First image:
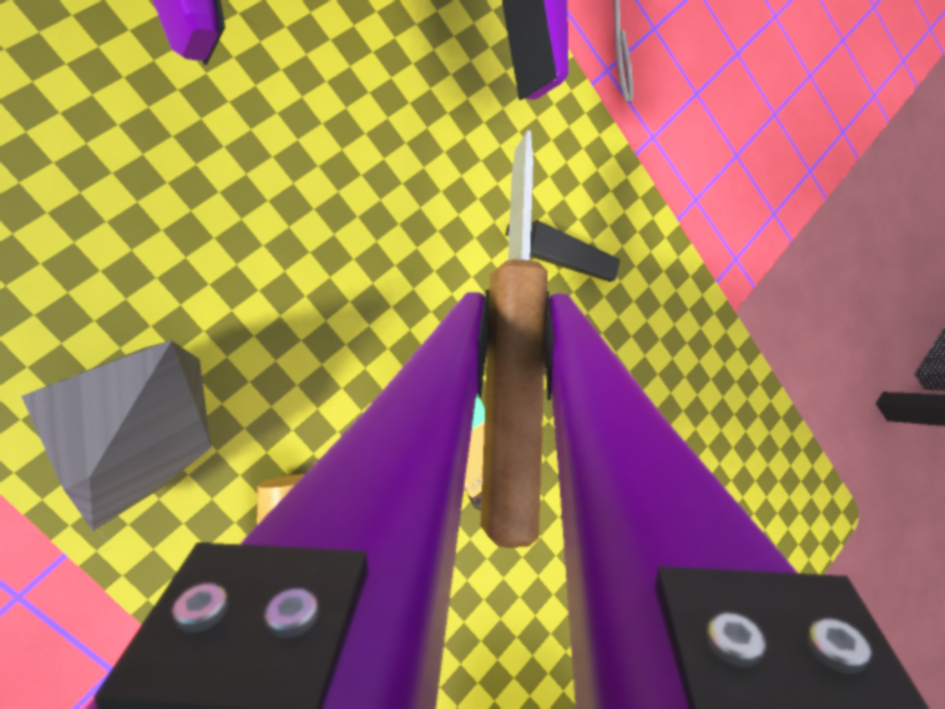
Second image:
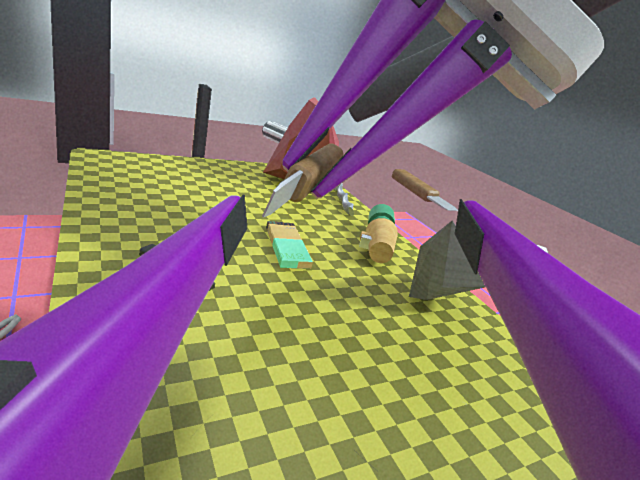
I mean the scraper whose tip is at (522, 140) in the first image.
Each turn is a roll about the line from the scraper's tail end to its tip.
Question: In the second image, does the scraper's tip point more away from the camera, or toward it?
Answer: Toward
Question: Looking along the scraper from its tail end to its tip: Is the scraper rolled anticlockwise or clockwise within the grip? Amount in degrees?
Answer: Clockwise, 13°
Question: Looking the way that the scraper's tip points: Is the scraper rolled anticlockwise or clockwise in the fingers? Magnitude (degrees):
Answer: Clockwise, 13°
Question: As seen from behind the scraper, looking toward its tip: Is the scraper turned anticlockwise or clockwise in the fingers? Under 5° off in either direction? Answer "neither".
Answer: Clockwise
